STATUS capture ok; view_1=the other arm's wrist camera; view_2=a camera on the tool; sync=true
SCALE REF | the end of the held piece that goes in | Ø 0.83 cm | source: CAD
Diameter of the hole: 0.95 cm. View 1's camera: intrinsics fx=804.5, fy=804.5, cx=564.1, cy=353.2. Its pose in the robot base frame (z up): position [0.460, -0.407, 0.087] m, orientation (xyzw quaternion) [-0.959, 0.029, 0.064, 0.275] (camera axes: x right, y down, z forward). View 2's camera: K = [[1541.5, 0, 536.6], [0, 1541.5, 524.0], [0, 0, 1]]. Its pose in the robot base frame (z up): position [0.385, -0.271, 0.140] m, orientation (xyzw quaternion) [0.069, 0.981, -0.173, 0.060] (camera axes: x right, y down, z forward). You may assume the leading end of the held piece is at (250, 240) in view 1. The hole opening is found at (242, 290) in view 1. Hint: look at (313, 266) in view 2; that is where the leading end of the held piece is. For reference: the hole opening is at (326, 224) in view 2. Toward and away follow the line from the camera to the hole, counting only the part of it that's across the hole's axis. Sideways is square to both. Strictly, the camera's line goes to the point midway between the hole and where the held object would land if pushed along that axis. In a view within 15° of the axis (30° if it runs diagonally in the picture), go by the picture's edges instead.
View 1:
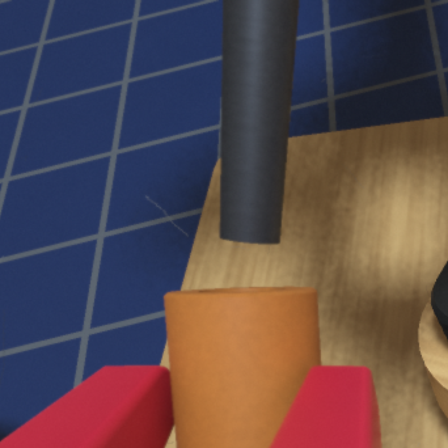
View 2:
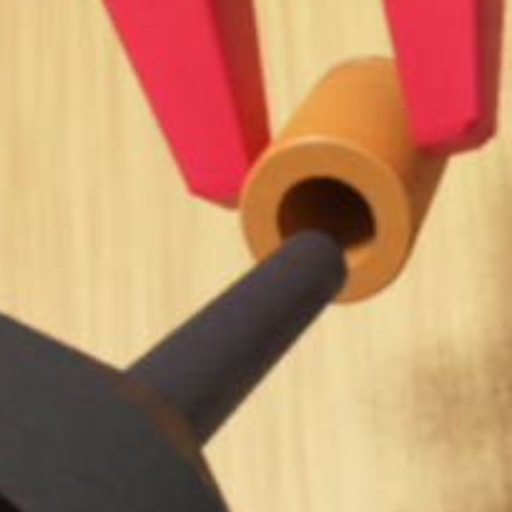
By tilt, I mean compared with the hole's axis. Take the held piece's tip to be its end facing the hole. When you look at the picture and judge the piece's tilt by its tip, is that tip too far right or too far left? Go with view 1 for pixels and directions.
The tip is too far left.
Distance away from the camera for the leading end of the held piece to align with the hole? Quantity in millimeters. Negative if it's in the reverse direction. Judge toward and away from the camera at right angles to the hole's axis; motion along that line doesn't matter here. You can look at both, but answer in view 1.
-1.4
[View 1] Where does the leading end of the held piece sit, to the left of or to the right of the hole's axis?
right
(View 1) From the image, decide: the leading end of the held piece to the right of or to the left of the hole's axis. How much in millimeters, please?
1.2 mm right
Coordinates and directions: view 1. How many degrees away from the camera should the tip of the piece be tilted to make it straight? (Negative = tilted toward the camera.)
-6.7°
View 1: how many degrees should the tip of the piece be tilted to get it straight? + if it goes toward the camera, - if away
+6.7°
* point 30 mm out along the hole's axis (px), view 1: (223, 21)
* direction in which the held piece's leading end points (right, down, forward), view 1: [-0.12, 0.97, 0.20]
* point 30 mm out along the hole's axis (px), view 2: (247, 363)
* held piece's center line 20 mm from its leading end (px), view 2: (223, 352)
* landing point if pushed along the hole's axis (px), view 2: (326, 243)
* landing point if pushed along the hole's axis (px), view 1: (253, 289)
